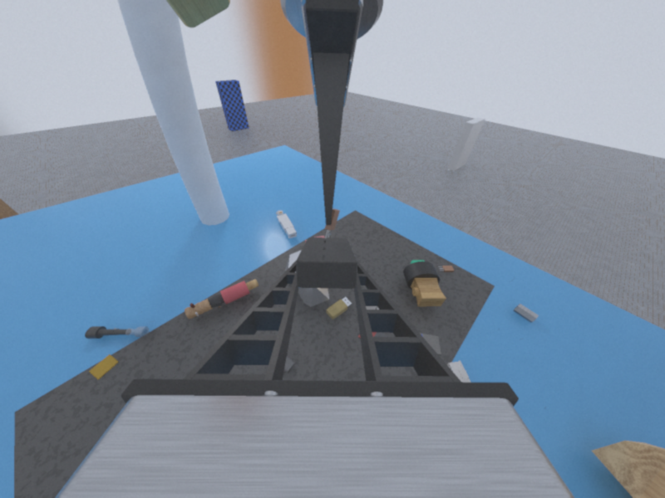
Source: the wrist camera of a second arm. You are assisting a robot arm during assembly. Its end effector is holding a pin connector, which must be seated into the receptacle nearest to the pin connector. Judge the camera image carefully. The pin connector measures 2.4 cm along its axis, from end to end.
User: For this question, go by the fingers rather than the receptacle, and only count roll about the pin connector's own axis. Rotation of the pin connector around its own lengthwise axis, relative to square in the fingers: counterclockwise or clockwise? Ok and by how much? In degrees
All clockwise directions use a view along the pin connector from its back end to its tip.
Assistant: Can't tell exactly from this view: probably between 47.0° clockwise and 1.0° counterclockwise. A closer look or another angle would help.
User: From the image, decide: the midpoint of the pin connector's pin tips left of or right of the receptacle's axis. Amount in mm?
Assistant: Right, 2 mm
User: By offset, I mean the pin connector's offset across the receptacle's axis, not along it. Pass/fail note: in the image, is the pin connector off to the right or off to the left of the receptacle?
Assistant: Off to the right
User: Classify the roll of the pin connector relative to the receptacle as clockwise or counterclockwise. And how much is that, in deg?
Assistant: Can't tell exactly from this view: somewhere between 61.0° clockwise and 13.0° clockwise. I'd look again from closer, or from another side.
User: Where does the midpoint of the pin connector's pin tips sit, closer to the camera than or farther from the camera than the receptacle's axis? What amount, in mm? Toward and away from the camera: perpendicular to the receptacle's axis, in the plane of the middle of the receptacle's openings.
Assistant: Unclear from this view: somewhere between 6 mm closer and 12 mm farther. I'd look again from closer, or from another side.
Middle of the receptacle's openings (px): [324, 241]
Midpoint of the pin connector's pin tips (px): [327, 237]
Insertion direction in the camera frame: [-0.03, 0.97, 0.23]
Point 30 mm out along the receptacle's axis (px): [325, 204]
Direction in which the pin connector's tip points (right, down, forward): [-0.27, 0.93, 0.25]
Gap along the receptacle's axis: 3 mm
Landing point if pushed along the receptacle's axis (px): [327, 241]
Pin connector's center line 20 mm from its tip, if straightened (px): [327, 213]
